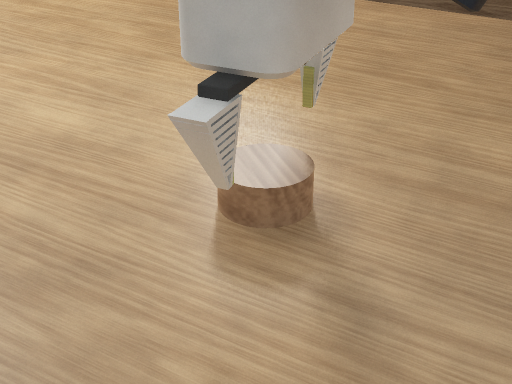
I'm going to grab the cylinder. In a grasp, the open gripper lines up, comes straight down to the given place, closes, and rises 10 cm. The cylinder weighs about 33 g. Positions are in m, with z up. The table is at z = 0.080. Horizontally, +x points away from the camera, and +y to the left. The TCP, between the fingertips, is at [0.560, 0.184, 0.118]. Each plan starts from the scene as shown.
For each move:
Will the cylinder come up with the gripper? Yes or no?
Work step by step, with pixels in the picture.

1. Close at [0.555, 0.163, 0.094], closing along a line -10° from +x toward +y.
Open fingertips: [300, 236] and [318, 145]
Their height above the table: 0.014 m
Way in: clear.
The fingers overlap it by 0.011 m from their tips.
They meet a corner or a slope.
That's too steep for friction to hold.
Answer: No

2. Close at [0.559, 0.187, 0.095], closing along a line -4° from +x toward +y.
Open fingertips: [261, 229] and [272, 140]
Their height above the table: 0.015 m
Way in: clear.
The fingers overlap it by 0.009 m from their tips.
Width at the pads: 0.053 m
Once gripped, the pads press on it head-on.
Weight: about 33 g
Center of mass: [265, 183], 0.001 m horizontally from the middle of where it's gripped
The pads can hold that.
Answer: Yes

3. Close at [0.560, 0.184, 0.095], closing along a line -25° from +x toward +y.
Open fingertips: [229, 223] and [305, 142]
Their height above the table: 0.015 m
Way in: clear.
The fingers overlap it by 0.009 m from their tips.
Width at the pads: 0.052 m
Once gripped, the pads press on it head-on.
Weight: about 33 g
Center of mass: [265, 183], 0.003 m horizontally from the middle of where it's gripped
The pads can hold that.
Answer: Yes

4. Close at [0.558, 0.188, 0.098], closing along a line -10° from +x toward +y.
Open fingertips: [249, 224] and [278, 136]
Their height above the table: 0.018 m
Way in: clear.
The fingers overlap it by 0.006 m from their tips.
Width at the pads: 0.053 m
Once gripped, the pads press on it head-on.
Weight: about 33 g
Center of mass: [265, 183], 0.001 m horizontally from the middle of where it's gripped
The pads can hold that.
Answer: Yes

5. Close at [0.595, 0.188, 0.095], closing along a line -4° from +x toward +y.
Open fingertips: [258, 193] and [269, 117]
Their height above the table: 0.015 m
Way in: a finger hits the cylinder at [263, 180].
Answer: No

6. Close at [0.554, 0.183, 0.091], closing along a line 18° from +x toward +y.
Open fingertips: [245, 151] and [308, 240]
Their height above the table: 0.011 m
Way in: clear.
The fingers overlap it by 0.013 m from their tips.
Width at the pads: 0.053 m
Once gripped, the pads press on it head-on.
Weight: about 33 g
Center of mass: [265, 183], 0.003 m horizontally from the middle of where it's gripped
The pads can hold that.
Answer: Yes

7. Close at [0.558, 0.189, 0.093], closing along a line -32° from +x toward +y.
Open fingertips: [209, 225] and [307, 148]
Their height above the table: 0.013 m
Way in: clear.
The fingers overlap it by 0.011 m from their tips.
Width at the pads: 0.053 m
Once gripped, the pads press on it head-on.
Weight: about 33 g
Center of mass: [265, 183], 0.000 m horizontally from the middle of where it's gripped
The pads can hold that.
Answer: Yes

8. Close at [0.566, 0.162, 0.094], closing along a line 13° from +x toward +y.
Open fingertips: [287, 137] and [342, 222]
Their height above the table: 0.014 m
Way in: clear.
The fingers overlap it by 0.010 m from their tips.
They only catch its edge, so the first finger pushes it aside.
Answer: No
